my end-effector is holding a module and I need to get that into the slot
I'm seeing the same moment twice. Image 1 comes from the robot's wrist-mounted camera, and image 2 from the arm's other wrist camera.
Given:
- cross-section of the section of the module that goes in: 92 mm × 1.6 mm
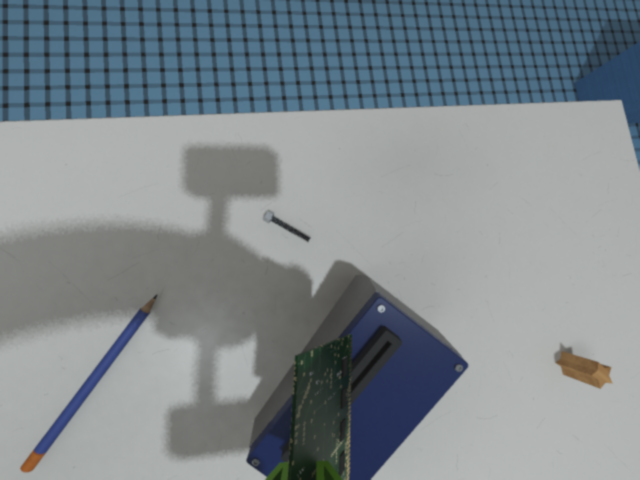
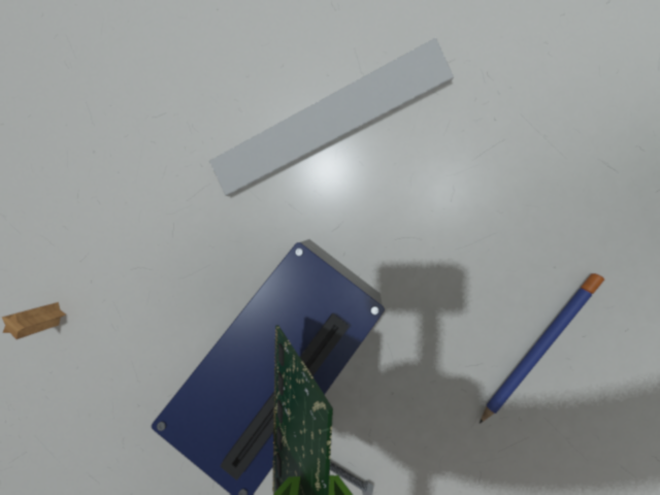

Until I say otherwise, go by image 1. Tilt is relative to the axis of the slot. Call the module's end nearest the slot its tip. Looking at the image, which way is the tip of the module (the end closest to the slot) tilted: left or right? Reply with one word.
right
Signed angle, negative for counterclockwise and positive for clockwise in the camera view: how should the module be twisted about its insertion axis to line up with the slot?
39°
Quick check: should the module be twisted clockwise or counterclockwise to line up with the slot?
clockwise
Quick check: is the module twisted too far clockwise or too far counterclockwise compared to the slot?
counterclockwise
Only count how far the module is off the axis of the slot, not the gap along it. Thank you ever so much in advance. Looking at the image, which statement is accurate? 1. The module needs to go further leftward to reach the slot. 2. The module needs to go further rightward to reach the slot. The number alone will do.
1
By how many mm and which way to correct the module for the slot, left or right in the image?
3.7 mm left
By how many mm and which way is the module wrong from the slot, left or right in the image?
3.7 mm right
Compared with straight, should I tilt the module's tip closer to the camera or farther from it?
Closer to the camera.
